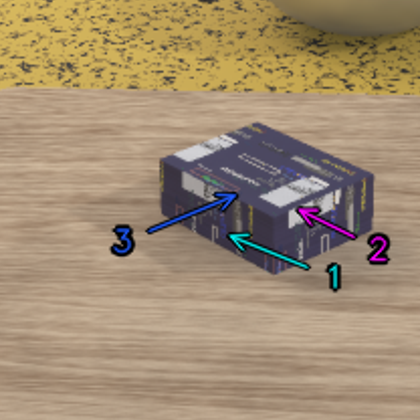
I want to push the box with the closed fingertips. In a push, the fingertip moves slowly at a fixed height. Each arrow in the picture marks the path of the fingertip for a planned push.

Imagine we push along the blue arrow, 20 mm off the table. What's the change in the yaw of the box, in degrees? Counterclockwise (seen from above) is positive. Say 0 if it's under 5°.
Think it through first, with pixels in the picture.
The push goes from (149, 231) to (234, 195).
In the picture, it goes mostly right.
The center of mass is at (265, 194). Projected to the push's height, it's at (265, 183).
The push's line passes through the center of mass.
Pushing right, through the center of mass, slides it with almost no turn.
Answer: 0
